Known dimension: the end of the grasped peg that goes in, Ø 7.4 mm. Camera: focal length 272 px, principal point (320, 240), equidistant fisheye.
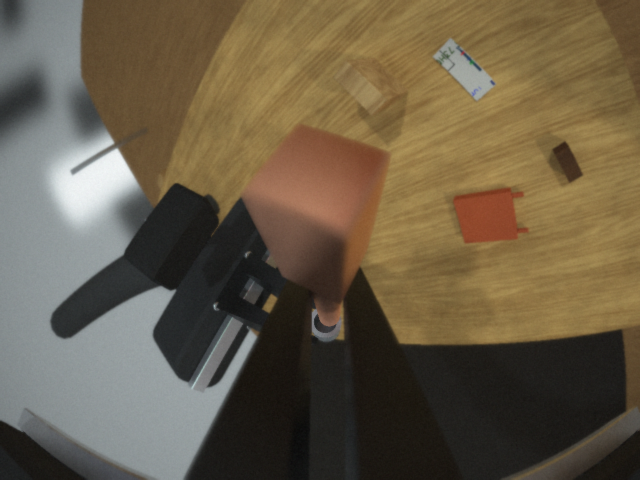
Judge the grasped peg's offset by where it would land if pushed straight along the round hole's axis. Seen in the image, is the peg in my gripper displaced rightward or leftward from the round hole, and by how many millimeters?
Rightward, 1.7 mm

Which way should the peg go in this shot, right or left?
It should go left.
